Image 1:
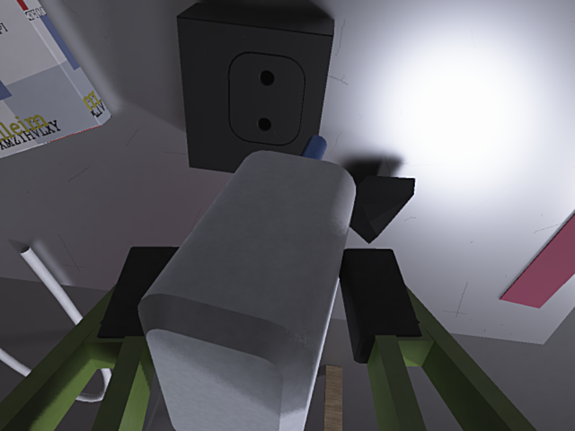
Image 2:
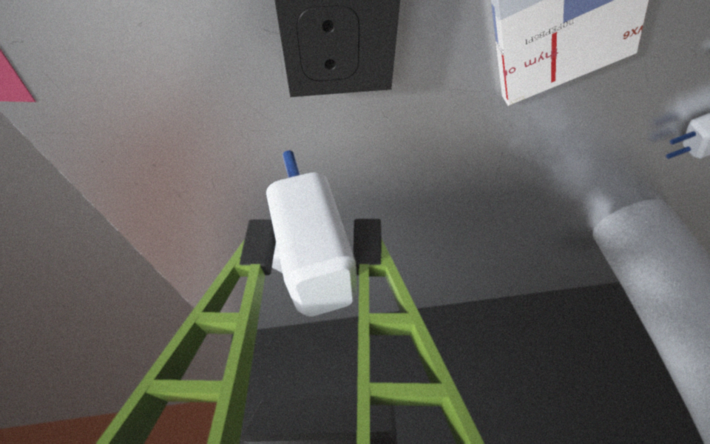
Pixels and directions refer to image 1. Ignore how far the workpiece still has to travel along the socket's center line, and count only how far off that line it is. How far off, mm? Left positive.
-19.4 mm

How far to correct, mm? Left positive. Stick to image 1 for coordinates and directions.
19.4 mm

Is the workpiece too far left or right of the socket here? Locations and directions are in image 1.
right

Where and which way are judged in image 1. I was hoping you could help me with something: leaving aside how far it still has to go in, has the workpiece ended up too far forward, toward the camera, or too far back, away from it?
forward

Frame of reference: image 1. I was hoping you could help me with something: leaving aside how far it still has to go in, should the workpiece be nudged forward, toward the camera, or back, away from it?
back

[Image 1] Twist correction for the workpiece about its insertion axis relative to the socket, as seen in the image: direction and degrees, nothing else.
clockwise 2.3°

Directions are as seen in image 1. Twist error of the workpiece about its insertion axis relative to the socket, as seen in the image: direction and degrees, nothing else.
counterclockwise 2.3°

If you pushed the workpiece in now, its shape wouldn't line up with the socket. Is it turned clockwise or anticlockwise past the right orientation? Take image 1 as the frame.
It's turned anticlockwise past it.

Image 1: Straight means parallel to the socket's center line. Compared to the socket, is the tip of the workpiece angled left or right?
Right.
